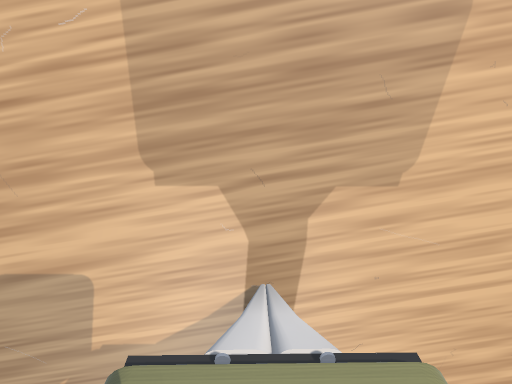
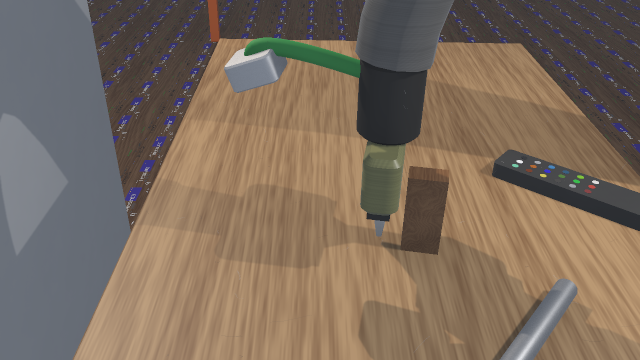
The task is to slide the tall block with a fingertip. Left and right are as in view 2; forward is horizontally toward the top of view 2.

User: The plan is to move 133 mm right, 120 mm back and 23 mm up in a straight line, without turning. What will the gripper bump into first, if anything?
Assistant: The tall block
